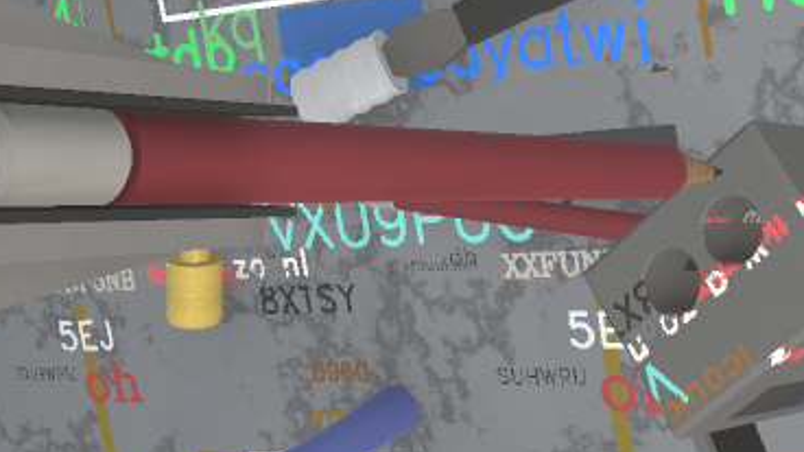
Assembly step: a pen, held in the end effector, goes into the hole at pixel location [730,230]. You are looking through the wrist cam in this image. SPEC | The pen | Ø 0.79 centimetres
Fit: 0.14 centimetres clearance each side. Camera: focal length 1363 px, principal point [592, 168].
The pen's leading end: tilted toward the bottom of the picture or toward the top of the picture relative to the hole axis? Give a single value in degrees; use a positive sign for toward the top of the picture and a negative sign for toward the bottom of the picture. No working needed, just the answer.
1
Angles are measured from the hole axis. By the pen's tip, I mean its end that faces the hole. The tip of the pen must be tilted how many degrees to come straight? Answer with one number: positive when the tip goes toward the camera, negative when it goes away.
+6°
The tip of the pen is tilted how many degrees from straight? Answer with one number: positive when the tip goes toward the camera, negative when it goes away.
-6°
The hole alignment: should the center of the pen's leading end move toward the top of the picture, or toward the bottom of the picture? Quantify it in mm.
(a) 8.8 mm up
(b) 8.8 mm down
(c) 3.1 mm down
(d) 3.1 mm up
b
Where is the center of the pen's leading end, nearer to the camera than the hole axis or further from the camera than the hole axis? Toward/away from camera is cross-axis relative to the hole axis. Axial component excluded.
further
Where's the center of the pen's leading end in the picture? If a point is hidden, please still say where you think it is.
[720, 172]
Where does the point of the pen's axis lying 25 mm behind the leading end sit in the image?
[637, 170]
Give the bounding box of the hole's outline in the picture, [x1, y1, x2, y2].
[701, 195, 760, 265]
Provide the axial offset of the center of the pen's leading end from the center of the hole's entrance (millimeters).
2.1
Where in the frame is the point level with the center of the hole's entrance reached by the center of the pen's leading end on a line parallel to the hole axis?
[728, 172]
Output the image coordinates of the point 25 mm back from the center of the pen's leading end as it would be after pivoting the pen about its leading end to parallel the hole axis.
[622, 166]
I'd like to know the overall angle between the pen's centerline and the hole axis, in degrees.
6
